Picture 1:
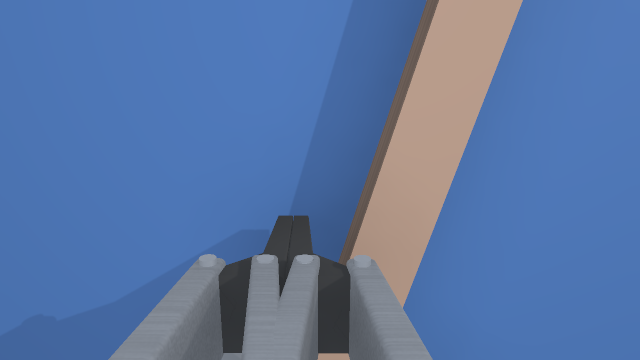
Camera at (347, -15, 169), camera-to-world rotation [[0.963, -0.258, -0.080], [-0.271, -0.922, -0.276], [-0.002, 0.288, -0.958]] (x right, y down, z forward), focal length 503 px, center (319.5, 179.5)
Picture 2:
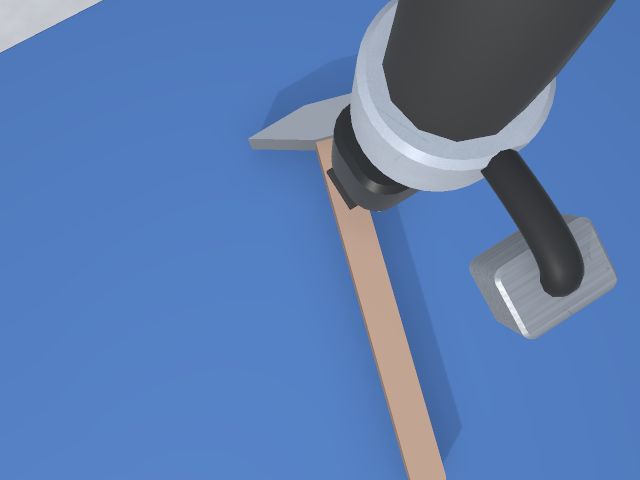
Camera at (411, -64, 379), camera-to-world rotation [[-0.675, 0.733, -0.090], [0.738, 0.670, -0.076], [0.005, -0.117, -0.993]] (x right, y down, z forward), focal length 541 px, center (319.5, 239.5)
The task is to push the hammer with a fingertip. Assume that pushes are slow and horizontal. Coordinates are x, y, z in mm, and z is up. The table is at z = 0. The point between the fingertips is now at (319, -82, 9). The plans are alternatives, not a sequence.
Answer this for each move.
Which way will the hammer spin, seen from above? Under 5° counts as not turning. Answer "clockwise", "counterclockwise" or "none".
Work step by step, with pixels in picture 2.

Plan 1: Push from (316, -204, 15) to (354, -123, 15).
Center of mass: (337, 147)
Path: (262, 67) to (310, 182)
Looking along the push, its line passes 27 mm right of the center of mass.
Pushing on the right turns it counterclockwise.
Answer: counterclockwise

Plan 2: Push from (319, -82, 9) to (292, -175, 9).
Center of mass: (337, 147)
Path: (387, 186) to (315, 73)
Looking along the push, its line passes 15 mm right of the center of mass.
Pushing on the right turns it counterclockwise.
Answer: counterclockwise

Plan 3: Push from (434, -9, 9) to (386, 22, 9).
Center of mass: (337, 147)
Path: (355, 385) to (437, 362)
Looking along the push, its line passes 160 mm right of the center of mass.
Pushing on the right turns it counterclockwise.
Answer: counterclockwise

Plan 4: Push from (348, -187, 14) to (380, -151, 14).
Center of mass: (337, 147)
Path: (248, 115) to (254, 183)
Looking along the push, its line passes 60 mm right of the center of mass.
Pushing on the right turns it counterclockwise.
Answer: counterclockwise

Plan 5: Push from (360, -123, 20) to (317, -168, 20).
Center of mass: (337, 147)
Path: (304, 187) to (298, 98)
Looking along the push, its line passes 25 mm left of the center of mass.
Pushing on the left turns it clockwise.
Answer: clockwise

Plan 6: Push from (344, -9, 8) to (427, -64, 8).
Center of mass: (337, 147)
Path: (443, 285) to (301, 320)
Looking along the push, its line passes 110 mm left of the center of mass.
Pushing on the left turns it clockwise.
Answer: clockwise
